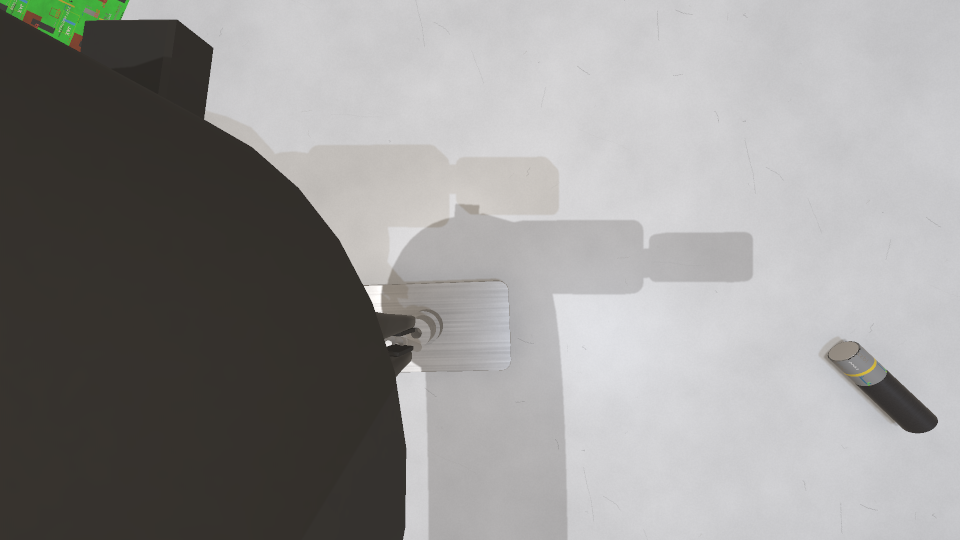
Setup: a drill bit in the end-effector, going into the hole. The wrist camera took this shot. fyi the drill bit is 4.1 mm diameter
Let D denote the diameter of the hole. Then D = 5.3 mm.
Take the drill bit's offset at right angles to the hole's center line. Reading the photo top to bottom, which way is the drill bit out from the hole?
Toward the bottom

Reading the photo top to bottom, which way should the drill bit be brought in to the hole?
Toward the top

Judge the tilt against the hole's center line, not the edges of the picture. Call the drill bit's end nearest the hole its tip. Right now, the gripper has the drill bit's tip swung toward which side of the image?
Right

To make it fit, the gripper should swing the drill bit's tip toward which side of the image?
Left

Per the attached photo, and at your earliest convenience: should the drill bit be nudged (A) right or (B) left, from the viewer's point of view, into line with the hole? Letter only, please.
B

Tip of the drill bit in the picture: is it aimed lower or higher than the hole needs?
lower

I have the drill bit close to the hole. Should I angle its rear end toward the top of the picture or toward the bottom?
Bottom
